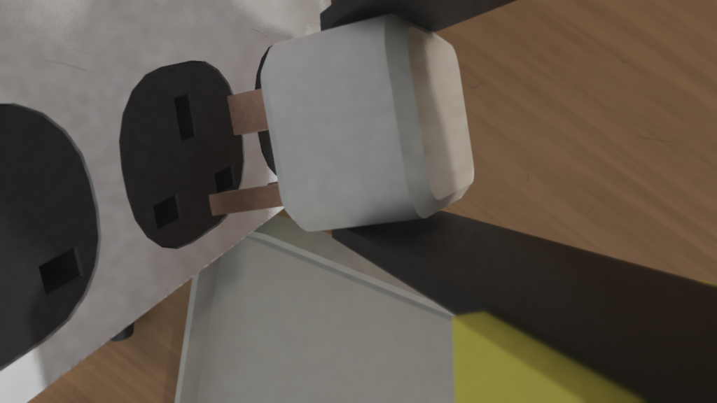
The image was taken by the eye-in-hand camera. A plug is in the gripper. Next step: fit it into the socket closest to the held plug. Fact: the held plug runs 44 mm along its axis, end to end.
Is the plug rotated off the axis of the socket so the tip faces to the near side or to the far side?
Far side

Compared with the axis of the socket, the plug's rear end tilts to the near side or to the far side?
Near side

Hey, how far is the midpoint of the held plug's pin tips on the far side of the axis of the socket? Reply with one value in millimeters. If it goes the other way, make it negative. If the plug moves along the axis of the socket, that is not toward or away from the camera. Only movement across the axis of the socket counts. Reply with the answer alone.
1.0

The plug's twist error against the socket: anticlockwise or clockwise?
The twist error is clockwise.
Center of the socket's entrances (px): (191, 152)
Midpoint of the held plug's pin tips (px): (240, 151)
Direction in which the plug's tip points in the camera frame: [-0.92, 0.12, 0.38]
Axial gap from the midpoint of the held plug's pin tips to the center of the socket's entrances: 11.3 mm
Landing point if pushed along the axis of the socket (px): (194, 151)
